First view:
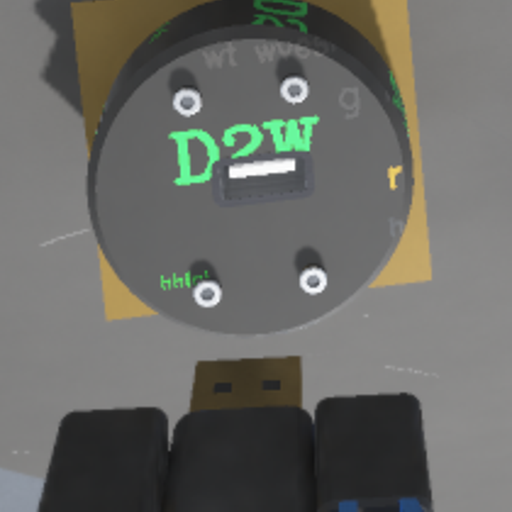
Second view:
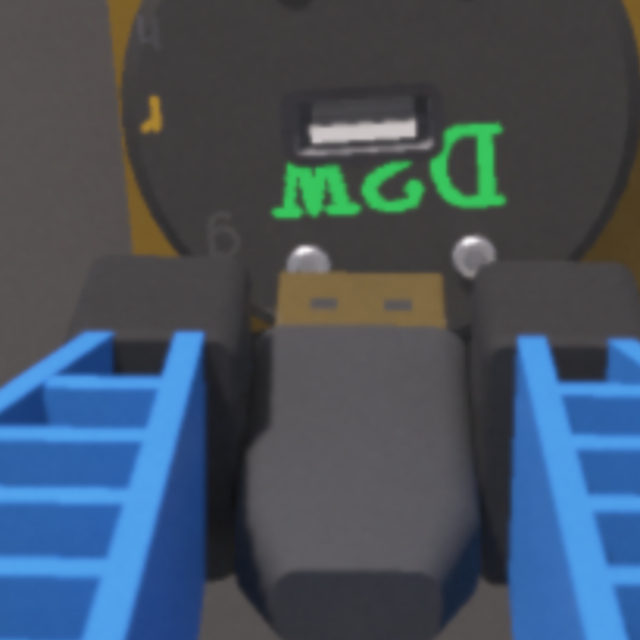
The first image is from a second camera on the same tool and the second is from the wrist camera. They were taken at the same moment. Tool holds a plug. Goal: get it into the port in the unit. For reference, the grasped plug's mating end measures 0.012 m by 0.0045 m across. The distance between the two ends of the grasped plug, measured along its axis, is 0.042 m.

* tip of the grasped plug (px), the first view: (249, 377)
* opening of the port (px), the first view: (262, 178)
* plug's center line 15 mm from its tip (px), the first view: (243, 461)
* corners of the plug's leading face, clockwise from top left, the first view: (196, 360), (302, 354), (302, 394), (196, 400)
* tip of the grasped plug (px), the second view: (361, 298)
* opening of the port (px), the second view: (362, 125)
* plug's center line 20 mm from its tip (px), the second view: (359, 428)
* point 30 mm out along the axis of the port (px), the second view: (361, 228)
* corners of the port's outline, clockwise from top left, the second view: (292, 102), (430, 94), (433, 148), (296, 156)
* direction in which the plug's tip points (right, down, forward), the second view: [0.00, -0.40, 0.92]
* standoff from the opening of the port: 44.5 mm
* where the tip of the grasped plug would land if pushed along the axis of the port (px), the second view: (363, 132)
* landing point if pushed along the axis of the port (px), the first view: (262, 174)

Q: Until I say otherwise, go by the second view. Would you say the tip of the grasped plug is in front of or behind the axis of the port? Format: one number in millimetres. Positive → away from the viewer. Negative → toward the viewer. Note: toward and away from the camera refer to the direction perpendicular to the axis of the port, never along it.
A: +0.7

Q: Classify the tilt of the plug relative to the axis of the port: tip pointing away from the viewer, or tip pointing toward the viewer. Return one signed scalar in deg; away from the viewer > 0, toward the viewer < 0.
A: -5

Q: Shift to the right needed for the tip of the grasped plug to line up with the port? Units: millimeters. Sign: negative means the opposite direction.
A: -0.1

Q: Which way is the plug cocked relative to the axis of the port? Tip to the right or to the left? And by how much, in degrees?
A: 0 degrees

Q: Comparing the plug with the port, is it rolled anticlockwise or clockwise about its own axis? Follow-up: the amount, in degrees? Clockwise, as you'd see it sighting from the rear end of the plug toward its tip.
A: 4 degrees clockwise

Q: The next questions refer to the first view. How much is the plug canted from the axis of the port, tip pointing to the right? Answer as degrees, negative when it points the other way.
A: 0
